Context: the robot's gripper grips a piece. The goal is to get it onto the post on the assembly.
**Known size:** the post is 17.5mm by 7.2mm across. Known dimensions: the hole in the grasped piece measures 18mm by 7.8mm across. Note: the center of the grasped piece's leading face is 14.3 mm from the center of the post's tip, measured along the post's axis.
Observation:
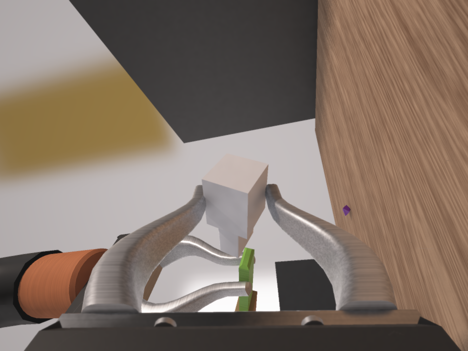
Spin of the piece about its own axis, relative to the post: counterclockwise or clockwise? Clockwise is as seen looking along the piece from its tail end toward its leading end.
Clockwise

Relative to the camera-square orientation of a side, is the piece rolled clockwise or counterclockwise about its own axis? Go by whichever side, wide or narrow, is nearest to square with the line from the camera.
Clockwise

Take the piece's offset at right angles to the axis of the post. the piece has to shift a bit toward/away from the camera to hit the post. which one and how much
toward, 2 mm

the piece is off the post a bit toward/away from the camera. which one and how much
away, 2 mm

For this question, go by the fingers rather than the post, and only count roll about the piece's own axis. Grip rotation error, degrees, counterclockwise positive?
-27°

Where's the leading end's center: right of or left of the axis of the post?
Left
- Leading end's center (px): (237, 240)
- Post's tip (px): (246, 256)
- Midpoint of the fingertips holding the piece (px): (236, 190)
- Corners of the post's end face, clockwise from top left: (246, 248), (251, 249), (247, 265), (241, 264)
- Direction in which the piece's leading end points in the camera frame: [0.02, 0.80, 0.60]
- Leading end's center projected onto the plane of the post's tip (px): (237, 254)
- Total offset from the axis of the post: 7 mm
